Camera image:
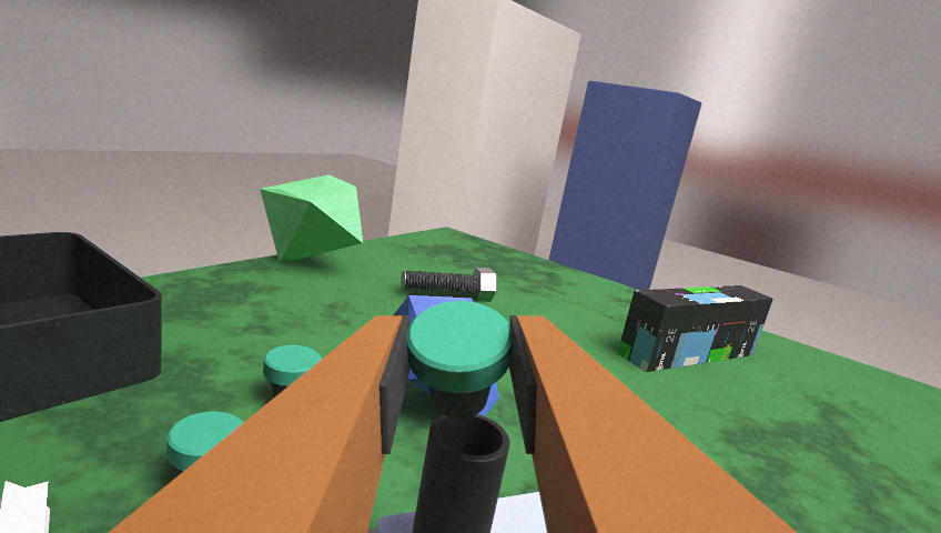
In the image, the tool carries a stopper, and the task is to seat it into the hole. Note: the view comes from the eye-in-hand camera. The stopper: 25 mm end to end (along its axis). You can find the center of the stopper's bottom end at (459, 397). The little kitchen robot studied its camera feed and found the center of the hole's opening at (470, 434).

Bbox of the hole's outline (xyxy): [437, 415, 503, 455]
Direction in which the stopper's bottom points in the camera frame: [0.00, 0.83, 0.56]
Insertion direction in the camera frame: [-0.16, 0.94, 0.29]
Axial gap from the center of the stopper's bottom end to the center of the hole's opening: 14 mm
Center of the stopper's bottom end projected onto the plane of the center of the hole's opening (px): (452, 438)
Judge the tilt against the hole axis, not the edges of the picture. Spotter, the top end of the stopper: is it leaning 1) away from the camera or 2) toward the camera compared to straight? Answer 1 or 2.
2
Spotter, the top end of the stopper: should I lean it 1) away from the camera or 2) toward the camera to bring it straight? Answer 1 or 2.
1
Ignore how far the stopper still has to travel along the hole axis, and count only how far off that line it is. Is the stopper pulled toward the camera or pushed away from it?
pulled
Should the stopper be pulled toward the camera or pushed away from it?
pushed
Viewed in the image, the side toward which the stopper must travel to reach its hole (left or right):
Right
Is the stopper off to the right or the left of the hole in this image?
The left
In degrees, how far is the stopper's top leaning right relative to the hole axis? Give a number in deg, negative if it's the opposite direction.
-7
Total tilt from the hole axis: 19°
